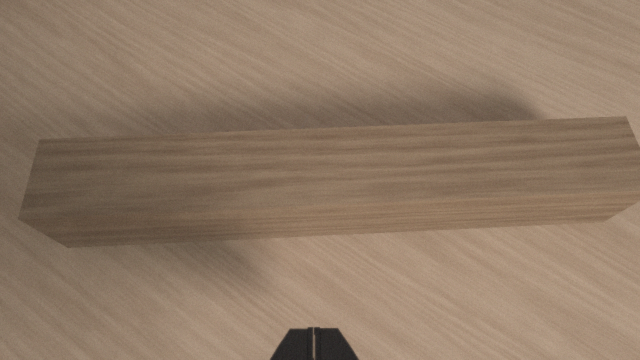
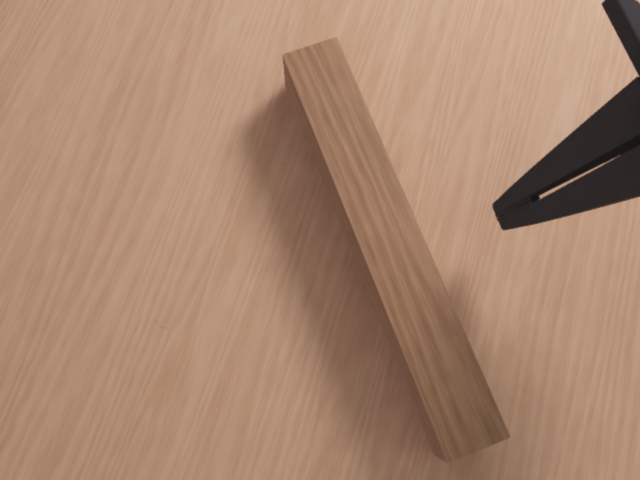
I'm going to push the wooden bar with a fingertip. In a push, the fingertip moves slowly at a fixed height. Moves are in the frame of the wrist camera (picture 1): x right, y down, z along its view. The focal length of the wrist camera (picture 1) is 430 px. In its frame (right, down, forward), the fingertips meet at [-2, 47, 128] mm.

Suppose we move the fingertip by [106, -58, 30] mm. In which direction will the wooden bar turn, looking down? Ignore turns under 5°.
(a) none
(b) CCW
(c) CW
b
